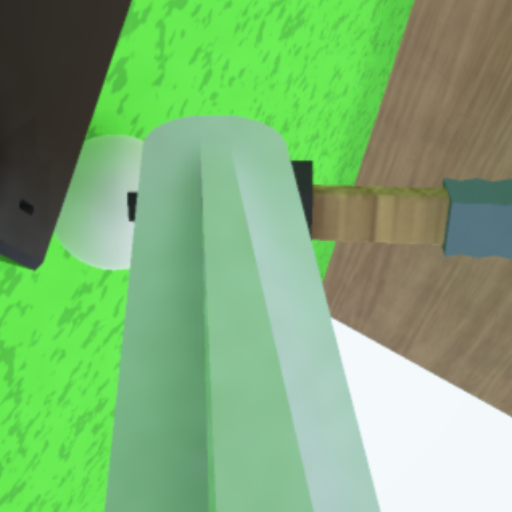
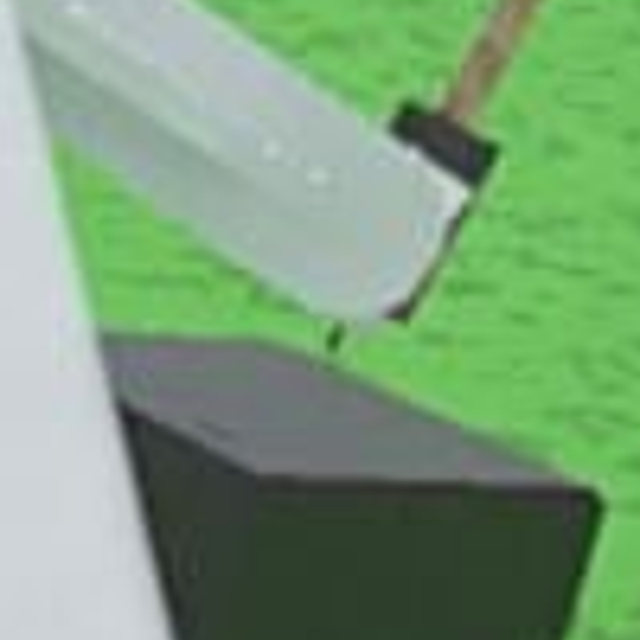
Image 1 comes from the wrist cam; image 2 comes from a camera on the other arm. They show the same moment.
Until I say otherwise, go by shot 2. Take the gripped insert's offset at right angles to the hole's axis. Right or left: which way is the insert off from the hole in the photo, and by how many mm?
Right, 6.9 mm
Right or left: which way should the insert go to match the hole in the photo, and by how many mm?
Left, 6.9 mm
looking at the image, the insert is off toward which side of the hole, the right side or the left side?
the right side
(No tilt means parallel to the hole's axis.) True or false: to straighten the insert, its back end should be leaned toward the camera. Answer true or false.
true
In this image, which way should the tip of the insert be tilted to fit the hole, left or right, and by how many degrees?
Right, 11.9 degrees
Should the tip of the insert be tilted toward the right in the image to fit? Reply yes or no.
yes
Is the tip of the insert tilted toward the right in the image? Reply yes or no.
no
